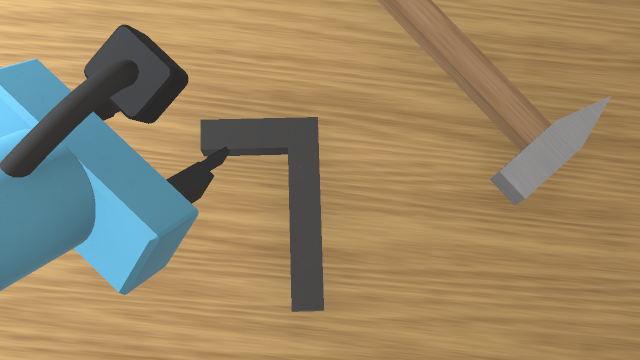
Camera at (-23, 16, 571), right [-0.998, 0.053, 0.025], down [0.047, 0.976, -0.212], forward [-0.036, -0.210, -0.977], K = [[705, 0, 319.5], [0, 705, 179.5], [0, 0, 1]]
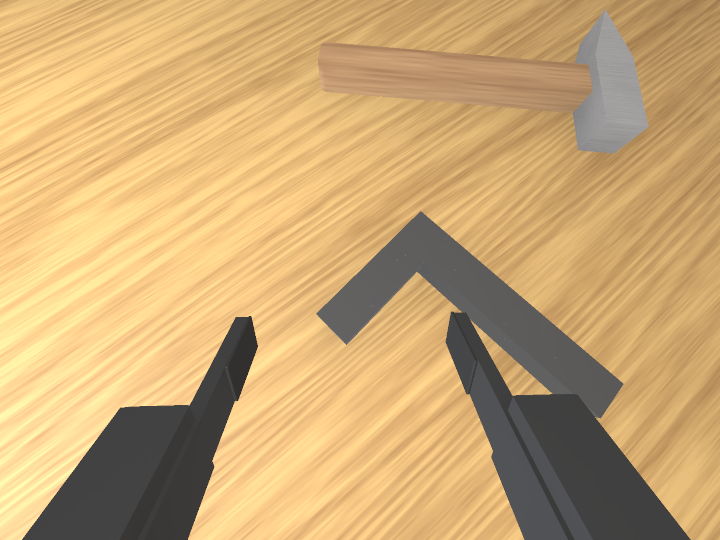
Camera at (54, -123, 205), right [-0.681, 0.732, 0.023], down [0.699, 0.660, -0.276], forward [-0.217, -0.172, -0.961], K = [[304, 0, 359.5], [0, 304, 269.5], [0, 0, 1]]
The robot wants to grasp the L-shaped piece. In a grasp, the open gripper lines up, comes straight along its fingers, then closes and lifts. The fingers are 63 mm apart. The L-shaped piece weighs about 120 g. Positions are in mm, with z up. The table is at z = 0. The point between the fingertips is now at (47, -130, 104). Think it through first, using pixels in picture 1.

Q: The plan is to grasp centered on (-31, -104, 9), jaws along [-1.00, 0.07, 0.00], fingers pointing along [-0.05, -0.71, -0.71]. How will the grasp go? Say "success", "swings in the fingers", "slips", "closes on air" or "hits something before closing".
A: Open fingertips: (265, 180) and (342, 182)
Their height above the table: 9 mm
Way in: clear.
The fingers overlap it by 27 mm from their tips.
Width at the pads: 25 mm
Once gripped, the pads press on it head-on.
Weight: about 120 g
Center of mass: (286, 189)
The pads can hold that.
Answer: success
